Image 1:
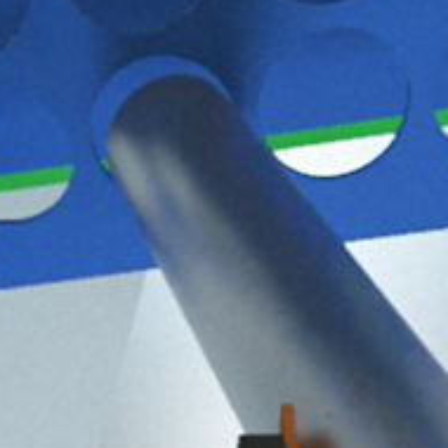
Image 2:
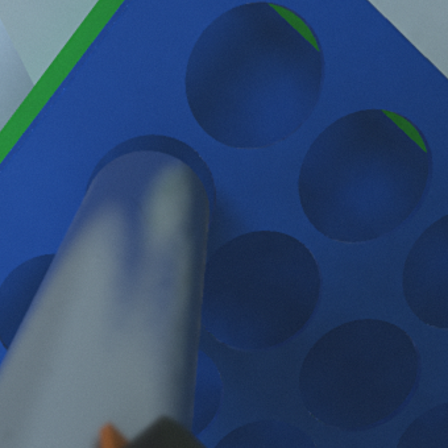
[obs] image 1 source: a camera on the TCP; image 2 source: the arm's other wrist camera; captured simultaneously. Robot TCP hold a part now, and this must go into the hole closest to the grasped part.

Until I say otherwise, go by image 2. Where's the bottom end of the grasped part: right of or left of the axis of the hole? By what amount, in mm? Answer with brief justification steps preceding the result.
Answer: Tip at [147, 208], hole at [150, 202]
Gap along the axis ≈ 3.0 mm
Pushed straight in, it lands at [145, 206]
Its miss has a component of 4.6 px left
Scale that way ≈ 4.83 px/mm
Offset = 4.6 / 4.83 = 1.0 mm
Answer: Left, 1.0 mm

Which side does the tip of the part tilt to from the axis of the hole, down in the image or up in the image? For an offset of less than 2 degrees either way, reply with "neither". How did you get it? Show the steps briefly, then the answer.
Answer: Tip at [147, 208]
50 mm back along its center line: [114, 326]
If it were straight, that would be at [188, 269]
The difference has a component of 60.7 px down in the image
At about 6.65 px/mm, that's 60.7 / 6.65 = 9.1 mm
Its back end leans asin(9.1 / 50) = 10° that way, so its tip points up in the image
Answer: Up

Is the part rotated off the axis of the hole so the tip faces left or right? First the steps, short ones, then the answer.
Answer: Tip at [147, 208]
50 mm back along its center line: [114, 326]
If it were straight, that would be at [188, 269]
The difference has a component of 70.4 px left
At about 6.92 px/mm, that's 70.4 / 6.92 = 10.2 mm
Its back end leans asin(10.2 / 50) = 12° that way, so its tip points right
Answer: Right

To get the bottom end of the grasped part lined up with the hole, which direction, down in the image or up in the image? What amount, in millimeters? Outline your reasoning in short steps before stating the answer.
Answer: Tip at [147, 208], hole at [150, 202]
Gap along the axis ≈ 3.0 mm
Pushed straight in, it lands at [145, 206]
Its miss has a component of 3.3 px down in the image
Scale that way ≈ 4.85 px/mm
Offset = 3.3 / 4.85 = 0.7 mm
Answer: Up, 0.7 mm
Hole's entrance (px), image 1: [163, 132]
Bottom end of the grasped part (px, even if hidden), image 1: [170, 140]
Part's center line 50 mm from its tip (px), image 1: [260, 280]
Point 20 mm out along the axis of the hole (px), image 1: [162, 182]
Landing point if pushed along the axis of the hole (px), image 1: [170, 133]
